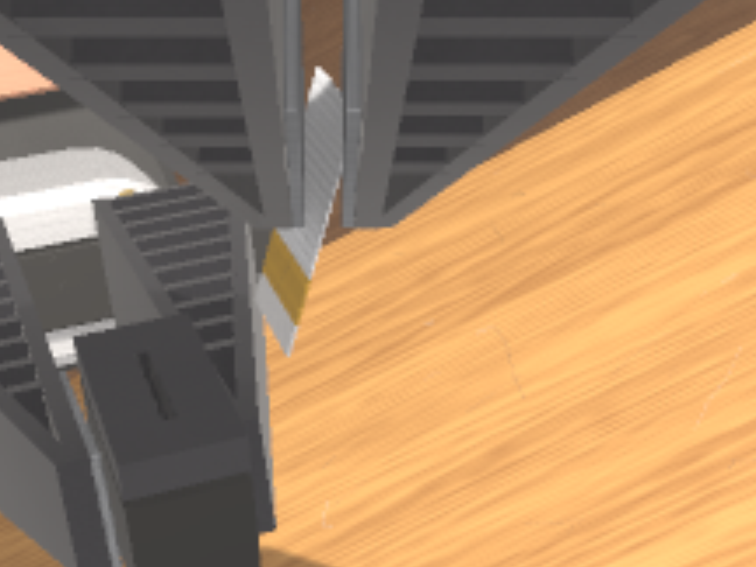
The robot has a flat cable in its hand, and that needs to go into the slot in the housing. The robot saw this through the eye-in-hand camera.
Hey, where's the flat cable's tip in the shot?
(271, 327)
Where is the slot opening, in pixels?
(155, 383)
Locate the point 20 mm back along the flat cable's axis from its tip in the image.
(313, 172)
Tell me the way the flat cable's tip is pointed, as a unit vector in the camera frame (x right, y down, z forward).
[-0.26, 0.86, 0.44]
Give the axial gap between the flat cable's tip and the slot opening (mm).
5.5
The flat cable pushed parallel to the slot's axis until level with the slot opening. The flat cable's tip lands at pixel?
(274, 365)
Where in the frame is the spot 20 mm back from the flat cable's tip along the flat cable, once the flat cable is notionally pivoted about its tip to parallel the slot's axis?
(258, 175)
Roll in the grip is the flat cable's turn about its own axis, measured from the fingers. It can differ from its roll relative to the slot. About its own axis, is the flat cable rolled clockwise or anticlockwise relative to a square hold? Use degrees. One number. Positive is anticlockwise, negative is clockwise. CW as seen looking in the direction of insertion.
18.1
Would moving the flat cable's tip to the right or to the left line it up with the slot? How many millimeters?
14.6 mm left
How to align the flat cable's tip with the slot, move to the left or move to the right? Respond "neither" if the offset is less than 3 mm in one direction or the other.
Left
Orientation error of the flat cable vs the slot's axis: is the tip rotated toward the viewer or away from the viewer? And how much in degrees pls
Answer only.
4.8° toward
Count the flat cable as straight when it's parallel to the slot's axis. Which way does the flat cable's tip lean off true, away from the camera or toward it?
Toward
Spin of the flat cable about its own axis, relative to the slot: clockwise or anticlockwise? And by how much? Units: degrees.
1.1° clockwise
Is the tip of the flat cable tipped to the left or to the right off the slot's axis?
Left
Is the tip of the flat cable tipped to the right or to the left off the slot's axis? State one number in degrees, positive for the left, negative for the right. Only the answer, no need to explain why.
18.4
